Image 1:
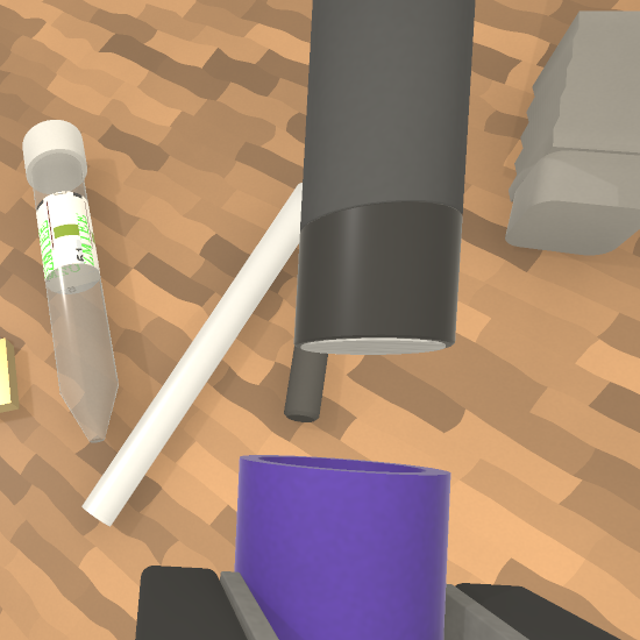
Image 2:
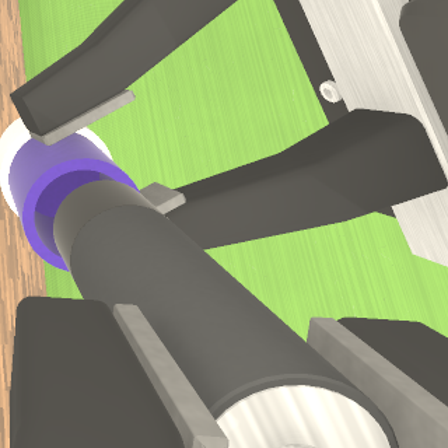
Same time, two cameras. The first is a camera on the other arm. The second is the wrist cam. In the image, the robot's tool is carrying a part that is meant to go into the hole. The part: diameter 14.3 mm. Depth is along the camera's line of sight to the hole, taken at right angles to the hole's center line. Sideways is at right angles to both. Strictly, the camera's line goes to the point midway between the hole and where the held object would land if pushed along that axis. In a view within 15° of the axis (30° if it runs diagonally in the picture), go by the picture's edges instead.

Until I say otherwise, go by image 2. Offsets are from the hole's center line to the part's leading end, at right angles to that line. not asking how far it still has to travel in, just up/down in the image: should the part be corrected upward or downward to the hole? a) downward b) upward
a

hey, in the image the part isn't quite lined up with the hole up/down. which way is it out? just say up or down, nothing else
up

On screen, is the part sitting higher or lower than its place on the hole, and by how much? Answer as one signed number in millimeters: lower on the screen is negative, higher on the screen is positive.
+2.5 mm
